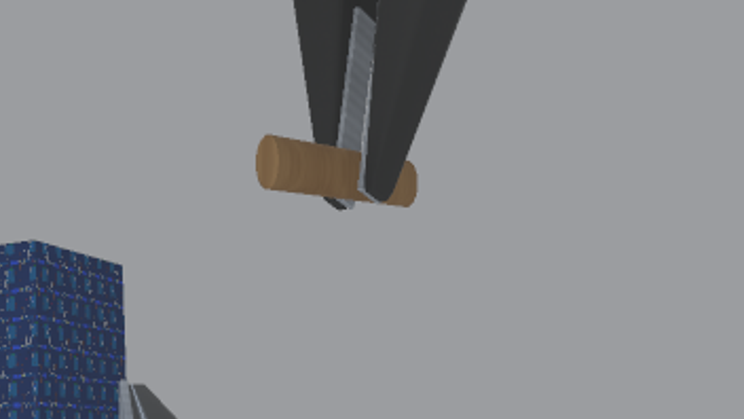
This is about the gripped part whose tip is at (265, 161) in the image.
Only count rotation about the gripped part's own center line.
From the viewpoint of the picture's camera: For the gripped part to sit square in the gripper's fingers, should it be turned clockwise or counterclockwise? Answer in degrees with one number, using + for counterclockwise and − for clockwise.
7
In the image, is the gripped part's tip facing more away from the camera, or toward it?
Toward
